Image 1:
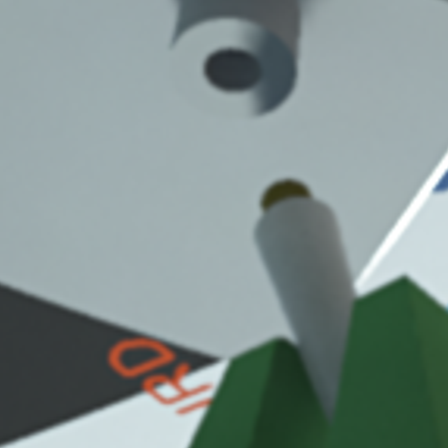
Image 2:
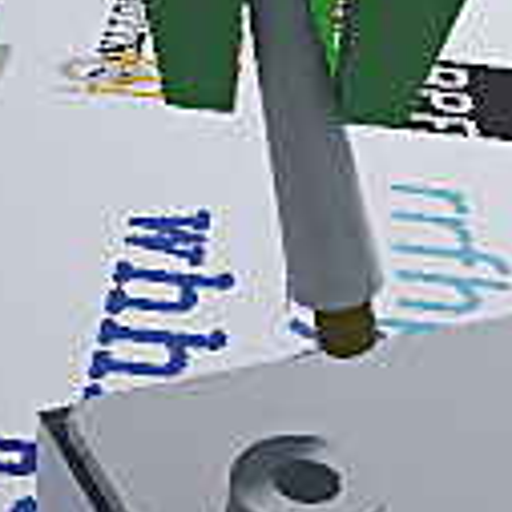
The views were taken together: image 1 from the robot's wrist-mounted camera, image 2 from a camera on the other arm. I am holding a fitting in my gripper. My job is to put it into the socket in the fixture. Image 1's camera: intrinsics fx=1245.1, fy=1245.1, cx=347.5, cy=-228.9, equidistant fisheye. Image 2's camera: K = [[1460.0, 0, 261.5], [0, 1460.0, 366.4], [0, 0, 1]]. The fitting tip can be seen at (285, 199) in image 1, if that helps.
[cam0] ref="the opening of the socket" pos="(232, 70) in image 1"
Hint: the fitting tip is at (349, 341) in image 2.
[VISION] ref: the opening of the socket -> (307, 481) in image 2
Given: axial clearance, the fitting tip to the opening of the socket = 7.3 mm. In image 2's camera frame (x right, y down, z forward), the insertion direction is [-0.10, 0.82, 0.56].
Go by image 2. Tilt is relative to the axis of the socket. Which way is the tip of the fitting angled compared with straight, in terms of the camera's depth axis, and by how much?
Away from the camera, 3°
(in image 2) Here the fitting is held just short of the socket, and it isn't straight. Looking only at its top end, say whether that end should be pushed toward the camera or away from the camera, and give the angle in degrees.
Away from the camera, 3°
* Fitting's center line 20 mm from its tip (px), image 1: (317, 295)
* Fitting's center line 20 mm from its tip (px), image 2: (315, 179)
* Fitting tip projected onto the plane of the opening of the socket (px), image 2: (340, 396)
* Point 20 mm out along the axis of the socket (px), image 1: (216, 184)
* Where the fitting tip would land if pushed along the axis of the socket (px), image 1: (288, 159)
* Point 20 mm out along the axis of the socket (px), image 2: (332, 316)
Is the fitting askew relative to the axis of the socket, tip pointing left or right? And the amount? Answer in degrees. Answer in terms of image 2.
Right, 17°
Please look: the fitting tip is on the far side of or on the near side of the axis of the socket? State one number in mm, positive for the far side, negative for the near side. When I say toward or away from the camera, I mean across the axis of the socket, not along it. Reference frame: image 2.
15.8
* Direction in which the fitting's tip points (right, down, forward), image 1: [-0.21, -0.22, 0.95]
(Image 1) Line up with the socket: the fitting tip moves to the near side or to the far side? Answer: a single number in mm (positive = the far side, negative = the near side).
-13.7
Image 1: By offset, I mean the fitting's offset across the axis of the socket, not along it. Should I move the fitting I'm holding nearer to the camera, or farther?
I should move it nearer.
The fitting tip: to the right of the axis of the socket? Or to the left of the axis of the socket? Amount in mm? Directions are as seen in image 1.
Right, 8.0 mm
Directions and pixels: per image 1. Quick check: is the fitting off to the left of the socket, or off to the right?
It's off to the right.
